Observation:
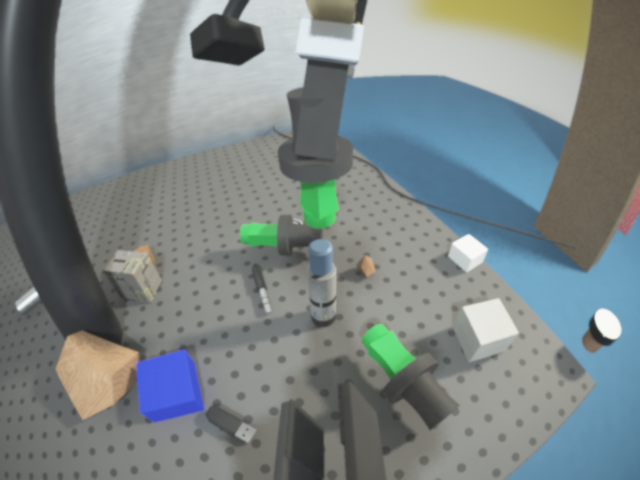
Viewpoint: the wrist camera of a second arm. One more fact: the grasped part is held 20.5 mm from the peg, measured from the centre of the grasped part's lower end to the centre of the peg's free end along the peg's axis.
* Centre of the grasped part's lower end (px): [319, 218]
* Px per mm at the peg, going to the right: 1.4
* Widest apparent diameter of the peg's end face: 19 px
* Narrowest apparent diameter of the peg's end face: 12 px
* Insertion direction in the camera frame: [0.04, 0.76, 0.65]
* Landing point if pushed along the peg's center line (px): [320, 241]
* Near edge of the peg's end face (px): [320, 251]
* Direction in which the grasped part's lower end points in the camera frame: [0.05, 0.73, 0.69]

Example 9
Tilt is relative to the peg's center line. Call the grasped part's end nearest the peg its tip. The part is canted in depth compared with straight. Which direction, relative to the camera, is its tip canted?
Away from the camera

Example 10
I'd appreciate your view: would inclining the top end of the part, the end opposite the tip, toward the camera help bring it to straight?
No

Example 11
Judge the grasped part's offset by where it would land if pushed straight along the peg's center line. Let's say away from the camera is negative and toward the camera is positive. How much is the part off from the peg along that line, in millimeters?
-5 mm

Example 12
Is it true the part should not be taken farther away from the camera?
Yes
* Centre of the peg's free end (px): [320, 245]
